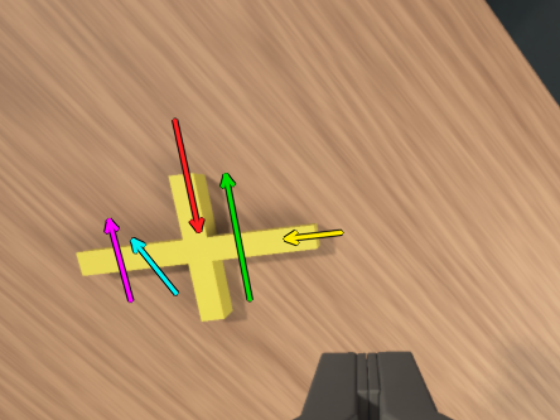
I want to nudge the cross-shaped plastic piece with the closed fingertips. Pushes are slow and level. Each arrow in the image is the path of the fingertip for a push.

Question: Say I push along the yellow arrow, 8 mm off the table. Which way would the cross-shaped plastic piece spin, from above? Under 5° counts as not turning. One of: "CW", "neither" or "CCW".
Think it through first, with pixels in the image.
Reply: The push goes from (341, 232) to (286, 238).
In the image, it goes mostly left.
The center of mass is at (203, 248).
The push's line passes through the center of mass.
Pushing left, through the center of mass, slides it with almost no turn.
Answer: neither
